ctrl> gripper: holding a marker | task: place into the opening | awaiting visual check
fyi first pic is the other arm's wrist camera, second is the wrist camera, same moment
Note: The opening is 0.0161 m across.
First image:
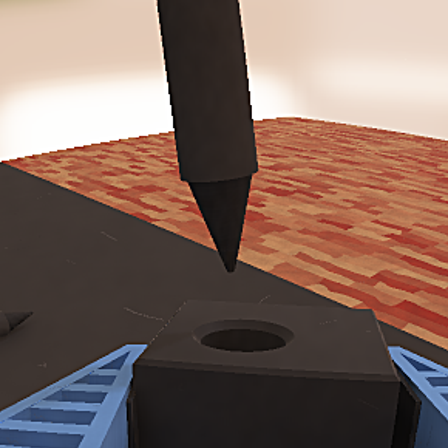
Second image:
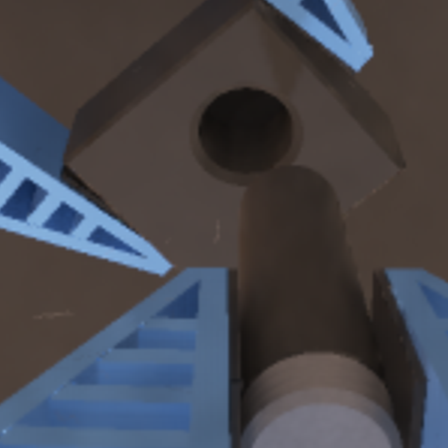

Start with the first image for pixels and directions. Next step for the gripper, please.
Swing the marker's back end 7 degrees to the right and 8 degrees away from the viewer, pivoting on its leading end. Move the marker 2.6 mm to the right and 5.7 mm toward the viewer. Then slide it straight in.
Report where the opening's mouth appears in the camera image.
(243, 334)
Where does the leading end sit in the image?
(231, 271)
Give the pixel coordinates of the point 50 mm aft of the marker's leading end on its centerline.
(198, 6)
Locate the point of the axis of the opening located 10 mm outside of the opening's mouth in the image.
(244, 282)
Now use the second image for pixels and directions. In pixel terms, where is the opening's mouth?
(246, 135)
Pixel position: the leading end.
(284, 174)
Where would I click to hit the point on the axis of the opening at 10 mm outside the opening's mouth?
(247, 162)
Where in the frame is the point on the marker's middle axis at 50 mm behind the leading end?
(300, 299)
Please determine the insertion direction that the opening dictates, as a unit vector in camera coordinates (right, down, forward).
[0.02, -0.44, 0.90]
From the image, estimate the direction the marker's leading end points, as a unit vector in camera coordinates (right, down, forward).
[0.03, -0.27, 0.96]
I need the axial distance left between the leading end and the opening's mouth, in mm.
10.8 mm
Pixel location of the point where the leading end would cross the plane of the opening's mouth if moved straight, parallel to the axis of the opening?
(281, 145)
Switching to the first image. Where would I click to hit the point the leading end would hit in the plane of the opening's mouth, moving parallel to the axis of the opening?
(229, 324)
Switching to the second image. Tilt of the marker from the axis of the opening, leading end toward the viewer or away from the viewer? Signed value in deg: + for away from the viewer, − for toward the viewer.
10
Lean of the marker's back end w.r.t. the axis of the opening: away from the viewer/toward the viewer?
toward
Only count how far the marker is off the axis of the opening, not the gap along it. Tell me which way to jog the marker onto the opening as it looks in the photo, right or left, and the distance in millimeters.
Left, 5.8 millimeters
